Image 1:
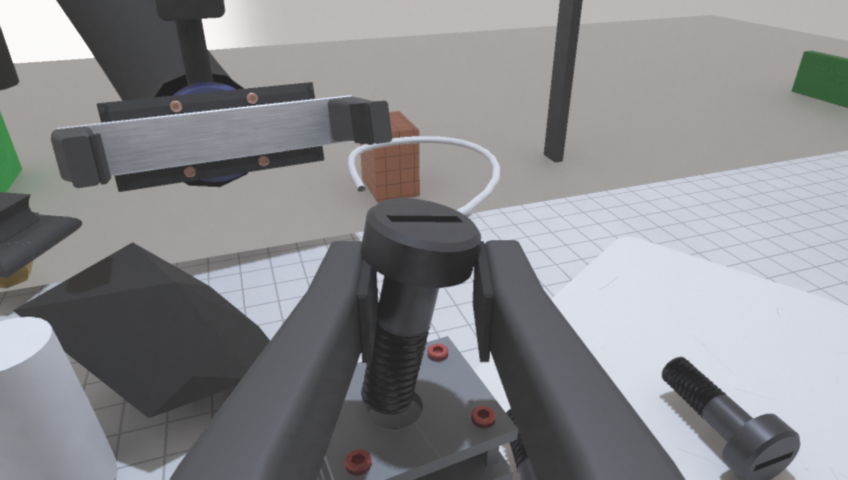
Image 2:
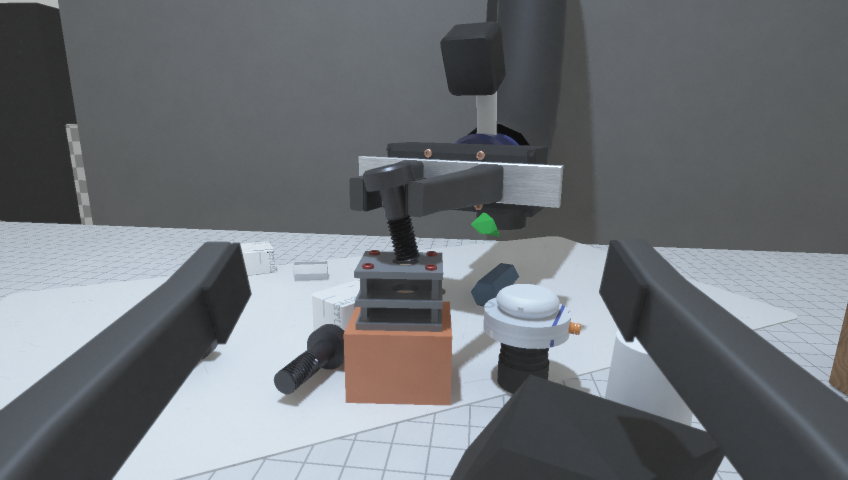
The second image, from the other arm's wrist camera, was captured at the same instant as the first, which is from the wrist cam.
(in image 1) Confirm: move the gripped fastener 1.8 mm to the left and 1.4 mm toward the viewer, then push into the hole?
Not yet. That move goes the wrong way. Tilt the gripped fastener's rear end 12 degrees to the left and 4 degrees toward the viewer, pivoting on its tip. Move the gripped fastener 1.8 mm to the right and 1.4 mm toward the viewer. Then guide it straight in.

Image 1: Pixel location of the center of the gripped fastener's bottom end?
(386,397)

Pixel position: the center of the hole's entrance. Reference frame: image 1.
(394,406)

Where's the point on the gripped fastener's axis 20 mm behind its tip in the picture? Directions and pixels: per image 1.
(402,323)

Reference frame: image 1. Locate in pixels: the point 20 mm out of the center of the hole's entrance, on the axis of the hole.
(391,337)

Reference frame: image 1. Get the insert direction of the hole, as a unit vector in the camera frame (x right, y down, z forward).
[0.01, 0.87, 0.50]

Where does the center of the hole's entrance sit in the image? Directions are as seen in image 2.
(405,261)

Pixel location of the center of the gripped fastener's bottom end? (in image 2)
(408,259)

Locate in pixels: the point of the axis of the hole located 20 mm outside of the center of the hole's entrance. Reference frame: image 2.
(405,220)

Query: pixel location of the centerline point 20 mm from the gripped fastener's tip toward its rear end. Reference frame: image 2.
(398,218)

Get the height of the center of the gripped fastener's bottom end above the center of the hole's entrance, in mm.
1.7

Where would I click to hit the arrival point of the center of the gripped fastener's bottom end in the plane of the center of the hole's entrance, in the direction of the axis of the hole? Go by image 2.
(407,262)

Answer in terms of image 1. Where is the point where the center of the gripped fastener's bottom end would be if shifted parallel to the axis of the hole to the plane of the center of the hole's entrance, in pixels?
(386,402)

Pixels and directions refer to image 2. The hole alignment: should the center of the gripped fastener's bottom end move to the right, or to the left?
left
